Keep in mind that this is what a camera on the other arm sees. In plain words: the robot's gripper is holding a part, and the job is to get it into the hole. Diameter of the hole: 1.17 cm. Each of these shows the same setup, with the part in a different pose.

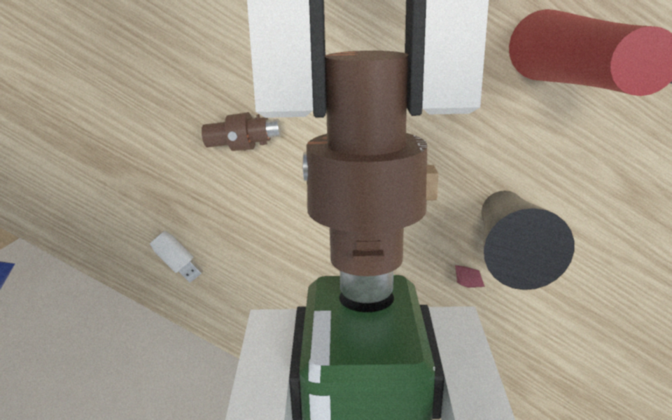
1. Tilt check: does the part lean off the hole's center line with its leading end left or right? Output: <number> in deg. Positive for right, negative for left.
0
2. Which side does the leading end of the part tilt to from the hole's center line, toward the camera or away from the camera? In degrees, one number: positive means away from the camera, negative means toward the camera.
0
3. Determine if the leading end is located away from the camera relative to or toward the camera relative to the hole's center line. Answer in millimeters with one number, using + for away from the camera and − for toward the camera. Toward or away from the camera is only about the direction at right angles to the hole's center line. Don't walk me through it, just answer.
0.0
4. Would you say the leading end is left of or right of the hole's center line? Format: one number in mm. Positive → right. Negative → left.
0.0
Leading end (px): x=366, y=289
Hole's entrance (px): x=366, y=297
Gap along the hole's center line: 2.0 mm

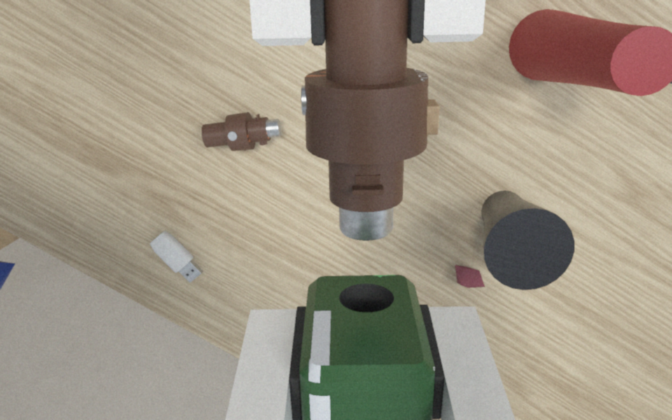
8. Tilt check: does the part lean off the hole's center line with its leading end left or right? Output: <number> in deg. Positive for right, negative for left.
0
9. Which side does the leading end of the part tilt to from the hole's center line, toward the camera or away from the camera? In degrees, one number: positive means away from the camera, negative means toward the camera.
2
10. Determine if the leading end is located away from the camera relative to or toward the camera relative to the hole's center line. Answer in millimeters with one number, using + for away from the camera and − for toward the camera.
4.0
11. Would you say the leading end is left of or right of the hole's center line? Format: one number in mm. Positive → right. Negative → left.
-0.1
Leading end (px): x=366, y=228
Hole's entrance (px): x=366, y=297
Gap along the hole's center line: 14.2 mm

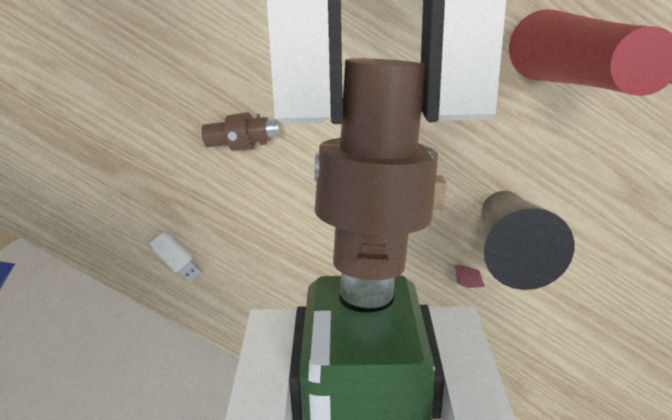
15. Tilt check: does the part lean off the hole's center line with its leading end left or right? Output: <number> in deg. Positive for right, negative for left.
-4
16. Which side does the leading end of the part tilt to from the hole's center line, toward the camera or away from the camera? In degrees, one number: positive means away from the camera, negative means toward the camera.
-3
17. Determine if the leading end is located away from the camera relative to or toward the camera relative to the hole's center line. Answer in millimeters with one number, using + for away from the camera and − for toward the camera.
-0.2
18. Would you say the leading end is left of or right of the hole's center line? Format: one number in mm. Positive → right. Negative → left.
0.0
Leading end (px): x=366, y=295
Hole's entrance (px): x=366, y=297
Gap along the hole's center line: 0.6 mm

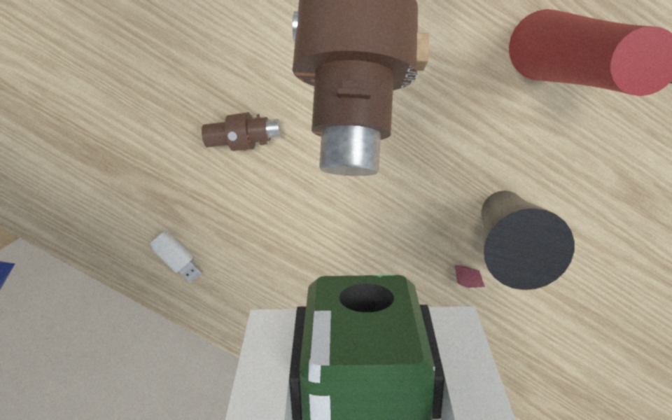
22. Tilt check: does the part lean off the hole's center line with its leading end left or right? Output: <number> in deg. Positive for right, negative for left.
-4
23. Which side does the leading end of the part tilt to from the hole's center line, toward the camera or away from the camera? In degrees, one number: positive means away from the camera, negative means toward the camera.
-28
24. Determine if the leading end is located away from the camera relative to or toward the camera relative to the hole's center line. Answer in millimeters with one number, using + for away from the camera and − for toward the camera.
-3.7
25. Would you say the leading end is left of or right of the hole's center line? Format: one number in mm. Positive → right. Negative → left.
-3.3
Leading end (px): x=348, y=171
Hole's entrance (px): x=366, y=297
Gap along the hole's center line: 29.5 mm

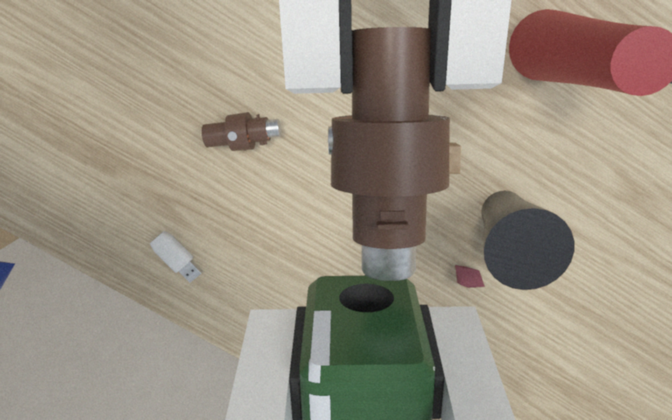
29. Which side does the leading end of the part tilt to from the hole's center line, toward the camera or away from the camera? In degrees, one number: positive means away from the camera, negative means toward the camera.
-9
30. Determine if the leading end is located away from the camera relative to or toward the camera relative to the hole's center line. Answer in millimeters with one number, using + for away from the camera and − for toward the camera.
0.4
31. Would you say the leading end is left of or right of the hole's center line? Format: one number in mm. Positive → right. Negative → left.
4.6
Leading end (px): x=388, y=271
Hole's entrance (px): x=366, y=297
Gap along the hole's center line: 6.1 mm

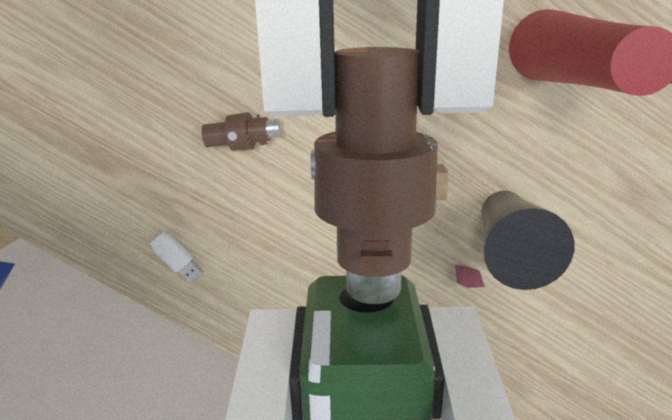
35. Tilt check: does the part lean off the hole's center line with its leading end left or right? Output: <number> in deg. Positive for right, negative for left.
0
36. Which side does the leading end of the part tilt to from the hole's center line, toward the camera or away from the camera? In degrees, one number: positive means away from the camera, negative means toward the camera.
0
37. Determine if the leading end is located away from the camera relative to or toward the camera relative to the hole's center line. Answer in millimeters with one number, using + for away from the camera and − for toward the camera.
-1.7
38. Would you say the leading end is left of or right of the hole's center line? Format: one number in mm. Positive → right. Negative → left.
1.5
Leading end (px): x=373, y=290
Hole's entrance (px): x=366, y=297
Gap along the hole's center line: 2.8 mm

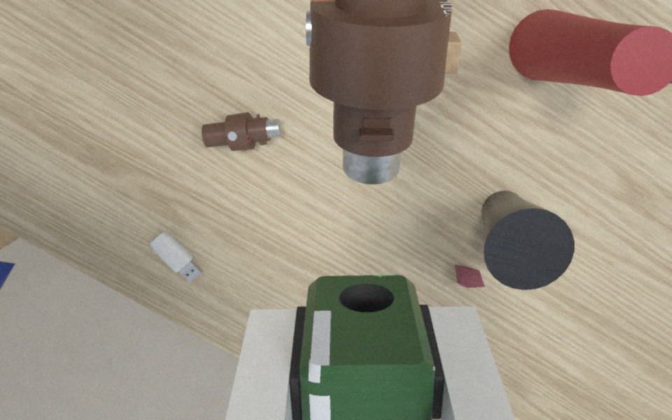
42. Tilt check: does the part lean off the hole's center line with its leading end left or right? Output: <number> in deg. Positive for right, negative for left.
-3
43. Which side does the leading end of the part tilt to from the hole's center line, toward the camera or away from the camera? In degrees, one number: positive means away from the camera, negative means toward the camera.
14
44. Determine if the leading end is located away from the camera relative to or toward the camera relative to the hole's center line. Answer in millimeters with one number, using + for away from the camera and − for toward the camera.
1.6
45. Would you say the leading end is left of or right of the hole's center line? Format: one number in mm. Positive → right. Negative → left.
0.9
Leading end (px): x=370, y=169
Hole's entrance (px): x=366, y=297
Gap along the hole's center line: 28.1 mm

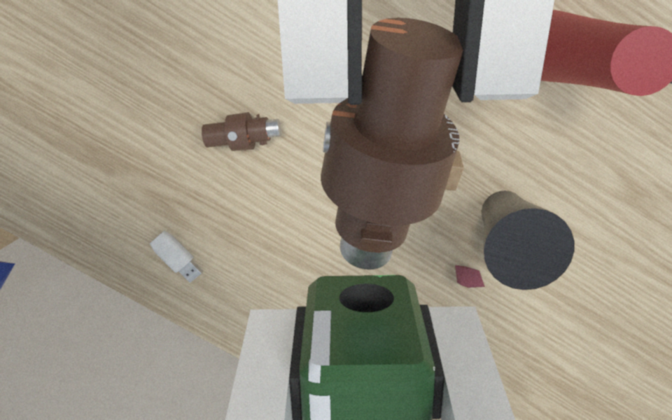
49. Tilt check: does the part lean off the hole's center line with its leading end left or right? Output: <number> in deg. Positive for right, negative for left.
-10
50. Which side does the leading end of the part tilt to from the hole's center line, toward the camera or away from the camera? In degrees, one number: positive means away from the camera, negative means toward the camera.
18
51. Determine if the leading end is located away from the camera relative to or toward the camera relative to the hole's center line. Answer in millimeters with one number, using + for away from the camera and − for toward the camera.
3.9
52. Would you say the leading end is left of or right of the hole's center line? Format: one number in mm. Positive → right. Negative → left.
-0.3
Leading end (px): x=365, y=251
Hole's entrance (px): x=366, y=297
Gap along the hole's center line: 9.0 mm
